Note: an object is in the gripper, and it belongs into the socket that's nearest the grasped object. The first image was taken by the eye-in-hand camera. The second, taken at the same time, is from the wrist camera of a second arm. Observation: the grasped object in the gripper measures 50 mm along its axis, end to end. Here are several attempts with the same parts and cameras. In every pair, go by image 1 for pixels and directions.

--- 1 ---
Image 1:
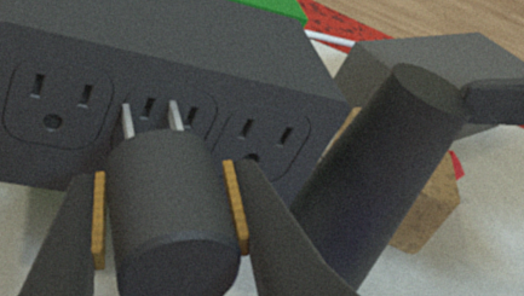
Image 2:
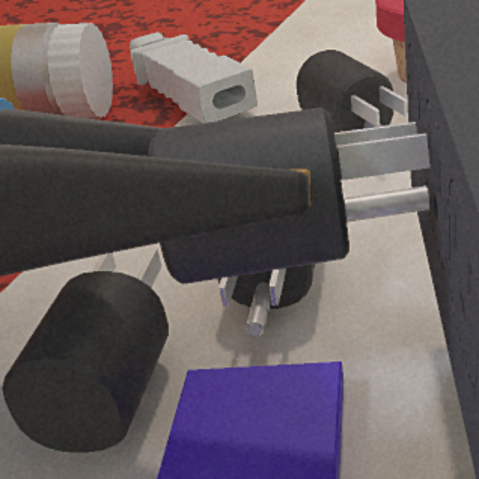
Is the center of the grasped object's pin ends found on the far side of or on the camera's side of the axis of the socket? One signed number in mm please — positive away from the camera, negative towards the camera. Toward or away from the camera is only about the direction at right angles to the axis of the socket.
-2.6
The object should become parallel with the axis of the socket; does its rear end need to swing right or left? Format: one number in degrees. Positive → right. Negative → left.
-3

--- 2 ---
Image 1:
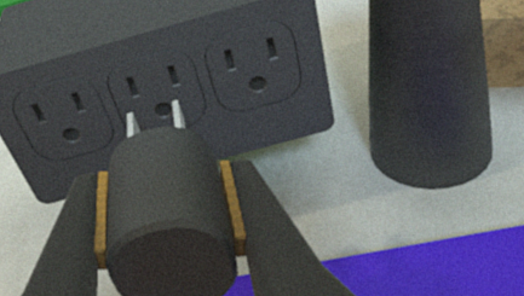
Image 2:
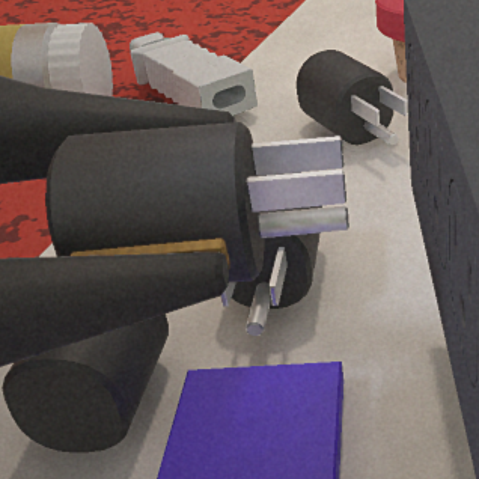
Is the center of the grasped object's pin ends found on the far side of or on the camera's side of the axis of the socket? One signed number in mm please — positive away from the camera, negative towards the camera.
0.0
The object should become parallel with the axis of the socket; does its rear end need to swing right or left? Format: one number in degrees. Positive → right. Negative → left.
0
